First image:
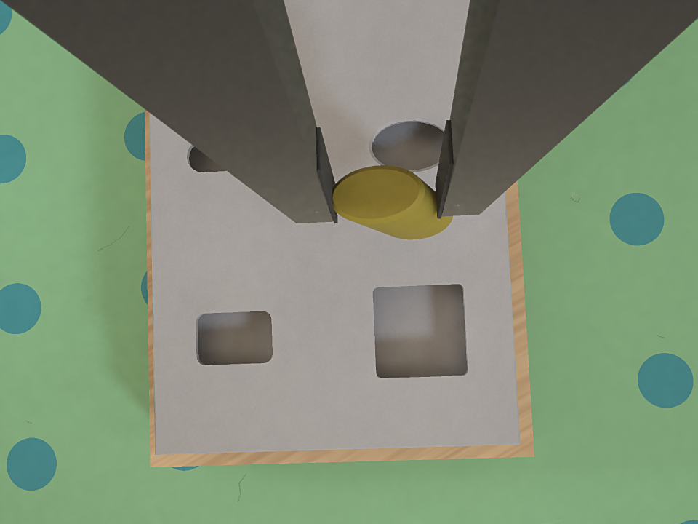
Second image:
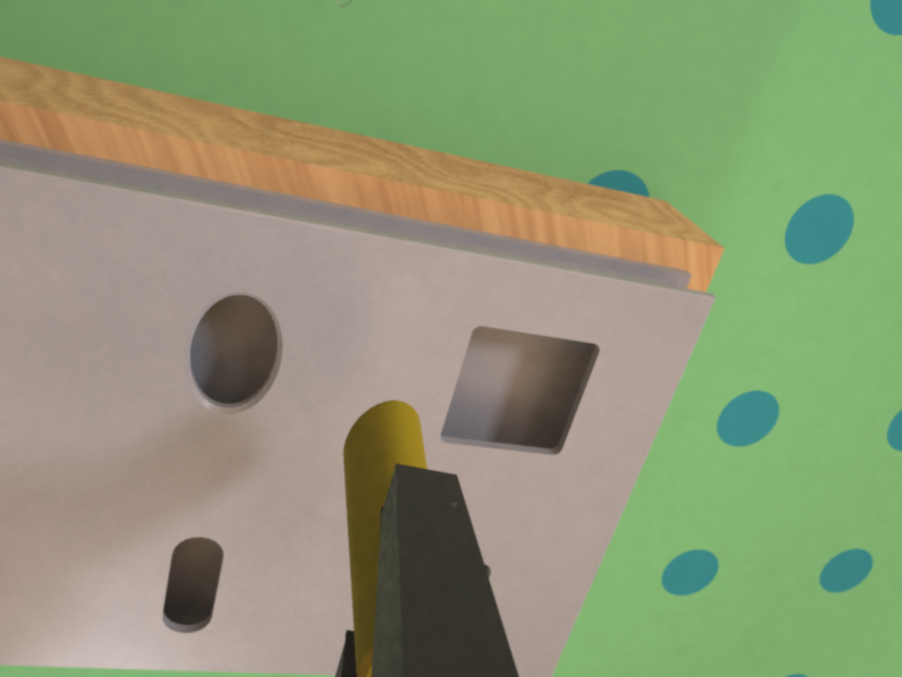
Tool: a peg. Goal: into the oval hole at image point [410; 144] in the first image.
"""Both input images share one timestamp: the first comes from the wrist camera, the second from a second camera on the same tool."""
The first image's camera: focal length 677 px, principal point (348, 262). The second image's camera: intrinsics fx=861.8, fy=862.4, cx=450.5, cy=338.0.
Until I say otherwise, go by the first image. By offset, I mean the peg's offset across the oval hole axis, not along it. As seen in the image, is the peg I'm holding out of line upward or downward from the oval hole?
downward
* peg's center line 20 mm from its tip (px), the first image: (396, 206)
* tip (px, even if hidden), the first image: (415, 216)
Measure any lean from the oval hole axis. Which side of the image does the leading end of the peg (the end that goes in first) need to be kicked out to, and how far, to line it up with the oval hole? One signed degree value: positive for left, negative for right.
14°
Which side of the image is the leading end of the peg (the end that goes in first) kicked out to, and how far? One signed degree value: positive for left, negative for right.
-14°
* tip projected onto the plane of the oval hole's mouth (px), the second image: (367, 376)
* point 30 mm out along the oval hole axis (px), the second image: (228, 462)
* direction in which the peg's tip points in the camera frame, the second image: [-0.14, -0.66, 0.74]
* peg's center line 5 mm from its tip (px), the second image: (384, 463)
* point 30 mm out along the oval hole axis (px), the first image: (414, 112)
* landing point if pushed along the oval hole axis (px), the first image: (412, 226)
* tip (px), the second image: (381, 438)
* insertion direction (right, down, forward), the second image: [-0.19, -0.47, 0.86]
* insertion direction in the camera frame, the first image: [0.06, 0.08, 1.00]
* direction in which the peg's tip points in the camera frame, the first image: [0.30, 0.05, 0.95]
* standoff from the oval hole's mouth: 19 mm
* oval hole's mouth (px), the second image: (233, 355)
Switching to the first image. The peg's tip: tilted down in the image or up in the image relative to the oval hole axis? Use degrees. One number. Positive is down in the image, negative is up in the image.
-1
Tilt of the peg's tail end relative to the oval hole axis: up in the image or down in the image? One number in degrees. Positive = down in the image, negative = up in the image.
1
